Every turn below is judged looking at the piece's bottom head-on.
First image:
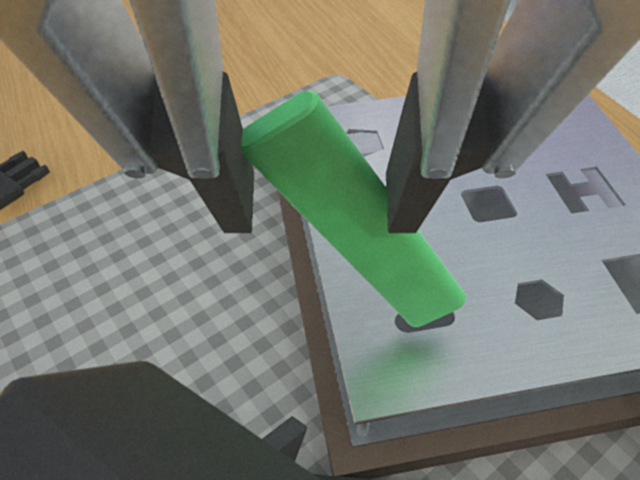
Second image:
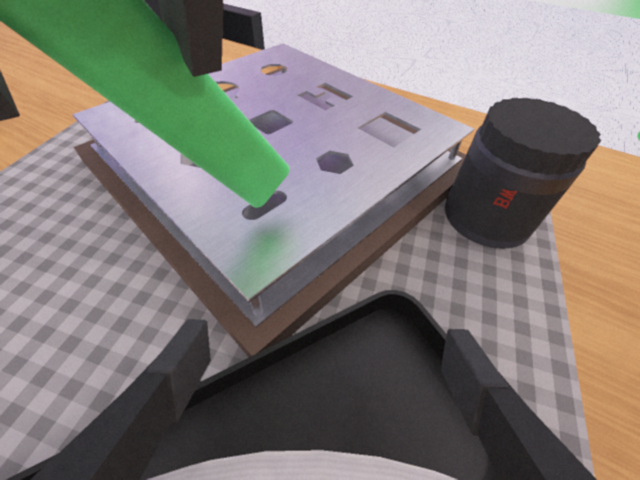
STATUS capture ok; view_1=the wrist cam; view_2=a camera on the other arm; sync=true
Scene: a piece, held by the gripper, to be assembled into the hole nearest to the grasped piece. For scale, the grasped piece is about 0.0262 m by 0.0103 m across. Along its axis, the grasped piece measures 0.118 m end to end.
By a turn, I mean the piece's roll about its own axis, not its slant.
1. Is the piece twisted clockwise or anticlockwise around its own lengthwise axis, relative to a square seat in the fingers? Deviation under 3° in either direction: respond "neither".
clockwise
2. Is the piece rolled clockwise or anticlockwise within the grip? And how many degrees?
clockwise, 11°
